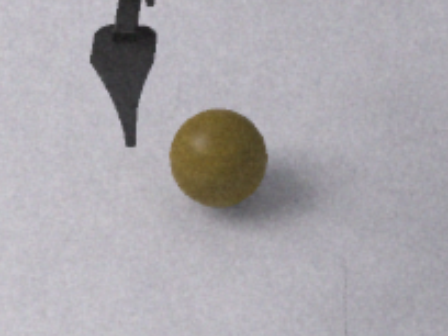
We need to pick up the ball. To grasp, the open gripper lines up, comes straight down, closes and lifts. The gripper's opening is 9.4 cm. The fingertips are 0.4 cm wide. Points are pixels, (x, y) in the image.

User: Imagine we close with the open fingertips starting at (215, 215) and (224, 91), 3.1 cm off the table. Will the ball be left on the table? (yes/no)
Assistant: no
